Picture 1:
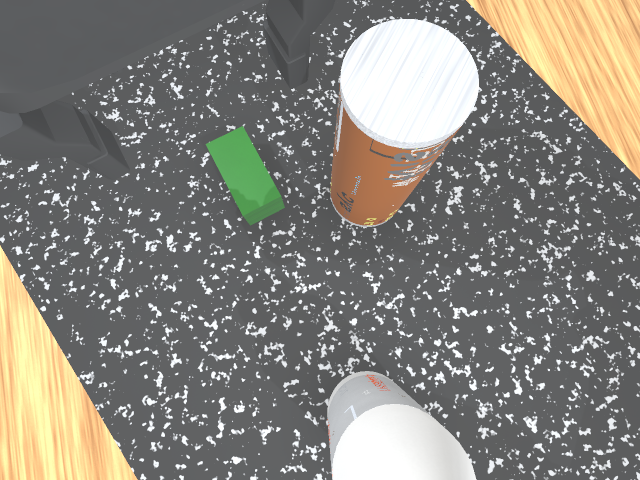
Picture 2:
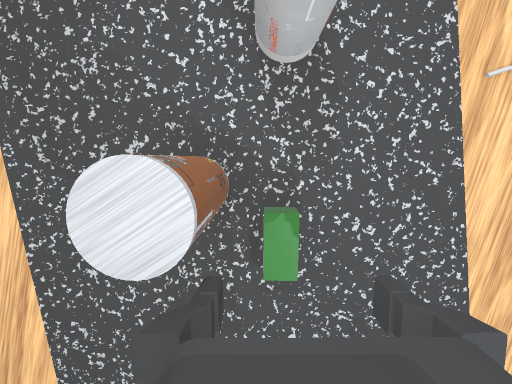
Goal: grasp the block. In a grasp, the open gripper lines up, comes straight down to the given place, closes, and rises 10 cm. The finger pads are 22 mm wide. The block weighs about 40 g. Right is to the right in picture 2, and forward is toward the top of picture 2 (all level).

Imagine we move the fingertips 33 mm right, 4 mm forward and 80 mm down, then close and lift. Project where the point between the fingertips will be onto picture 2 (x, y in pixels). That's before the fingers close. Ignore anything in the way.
(323, 245)

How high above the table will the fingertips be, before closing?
15 mm

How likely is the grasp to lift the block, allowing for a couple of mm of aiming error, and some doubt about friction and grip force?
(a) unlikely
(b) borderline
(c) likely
a

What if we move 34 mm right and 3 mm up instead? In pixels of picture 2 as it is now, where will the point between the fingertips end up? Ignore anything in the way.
(359, 299)

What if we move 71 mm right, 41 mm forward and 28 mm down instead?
(402, 216)

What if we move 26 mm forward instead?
(299, 252)

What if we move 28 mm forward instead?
(299, 249)

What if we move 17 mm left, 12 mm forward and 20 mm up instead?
(269, 293)

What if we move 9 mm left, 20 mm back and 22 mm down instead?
(278, 307)

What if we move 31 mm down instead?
(291, 273)

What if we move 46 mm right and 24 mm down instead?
(361, 277)
